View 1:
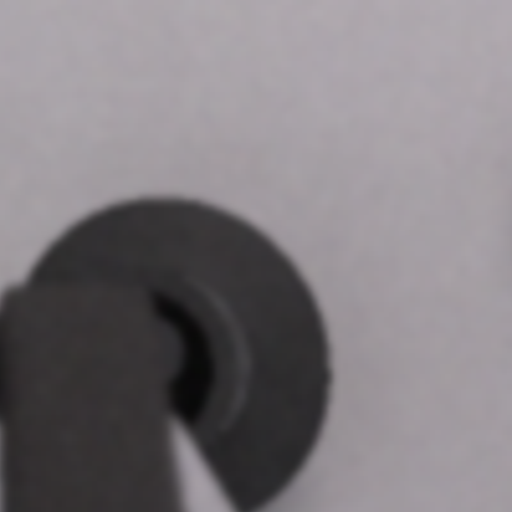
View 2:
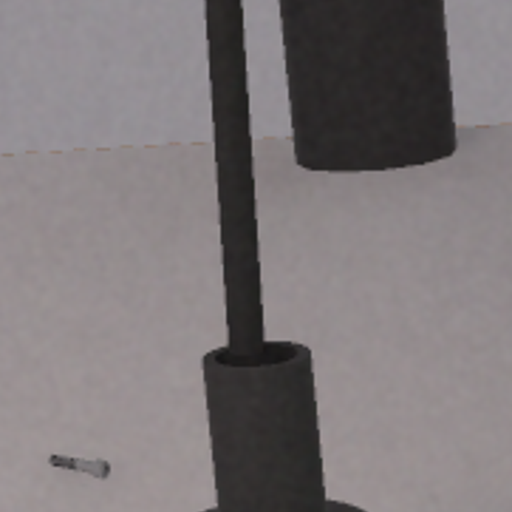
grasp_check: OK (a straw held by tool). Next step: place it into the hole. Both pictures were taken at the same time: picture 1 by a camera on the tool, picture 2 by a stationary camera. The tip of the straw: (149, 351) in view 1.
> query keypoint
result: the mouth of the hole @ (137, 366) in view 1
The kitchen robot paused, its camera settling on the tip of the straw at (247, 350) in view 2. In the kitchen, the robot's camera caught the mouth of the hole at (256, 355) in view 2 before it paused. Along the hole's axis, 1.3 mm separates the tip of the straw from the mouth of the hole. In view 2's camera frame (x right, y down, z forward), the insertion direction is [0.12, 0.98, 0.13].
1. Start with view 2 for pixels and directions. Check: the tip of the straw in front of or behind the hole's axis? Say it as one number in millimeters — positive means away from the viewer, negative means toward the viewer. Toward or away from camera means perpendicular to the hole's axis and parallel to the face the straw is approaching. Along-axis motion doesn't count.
-1
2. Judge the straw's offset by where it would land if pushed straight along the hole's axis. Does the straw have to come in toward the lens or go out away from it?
out
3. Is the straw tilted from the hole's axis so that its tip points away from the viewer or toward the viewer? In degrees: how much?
0 degrees
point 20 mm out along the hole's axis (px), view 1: (116, 369)
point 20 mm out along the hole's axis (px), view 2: (245, 250)
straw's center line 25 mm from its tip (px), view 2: (238, 218)
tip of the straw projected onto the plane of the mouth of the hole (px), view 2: (247, 357)
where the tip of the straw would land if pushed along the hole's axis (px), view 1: (150, 351)
